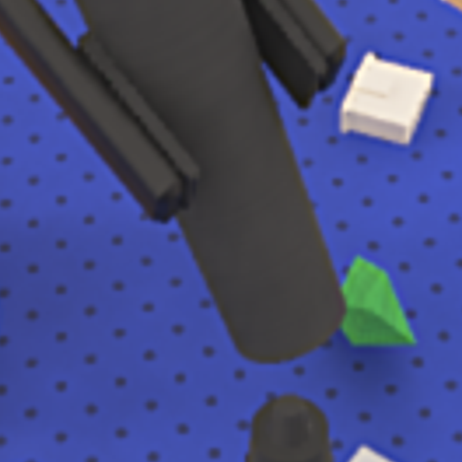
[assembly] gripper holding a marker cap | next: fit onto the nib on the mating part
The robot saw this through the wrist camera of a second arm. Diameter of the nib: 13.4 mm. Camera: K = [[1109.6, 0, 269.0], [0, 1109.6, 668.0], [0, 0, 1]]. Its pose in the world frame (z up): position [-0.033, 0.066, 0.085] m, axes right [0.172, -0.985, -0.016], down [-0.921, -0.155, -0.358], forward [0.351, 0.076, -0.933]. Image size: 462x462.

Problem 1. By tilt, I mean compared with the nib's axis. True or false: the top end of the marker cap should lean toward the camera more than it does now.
True
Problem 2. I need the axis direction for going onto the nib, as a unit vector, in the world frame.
[0.00, 0.00, -1.00]
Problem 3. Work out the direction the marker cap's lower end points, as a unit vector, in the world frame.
[-0.20, -0.36, -0.91]
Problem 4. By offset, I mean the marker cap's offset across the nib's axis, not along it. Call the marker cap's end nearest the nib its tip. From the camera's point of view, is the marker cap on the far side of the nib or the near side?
The far side
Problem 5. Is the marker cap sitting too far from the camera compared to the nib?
Yes
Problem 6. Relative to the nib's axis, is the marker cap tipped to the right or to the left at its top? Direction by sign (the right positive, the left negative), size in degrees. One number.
-19
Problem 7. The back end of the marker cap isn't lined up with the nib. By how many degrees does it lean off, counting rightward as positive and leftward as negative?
-19°
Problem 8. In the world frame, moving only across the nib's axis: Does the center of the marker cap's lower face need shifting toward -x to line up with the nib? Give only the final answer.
yes
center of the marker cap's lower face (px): (290, 324)
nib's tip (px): (289, 404)
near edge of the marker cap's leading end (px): (284, 363)
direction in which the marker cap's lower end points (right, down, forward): [0.34, 0.57, 0.75]
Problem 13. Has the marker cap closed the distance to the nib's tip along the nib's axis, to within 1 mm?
no
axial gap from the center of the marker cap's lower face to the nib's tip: 12 mm
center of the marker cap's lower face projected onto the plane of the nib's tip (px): (290, 378)
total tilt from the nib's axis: 25 degrees
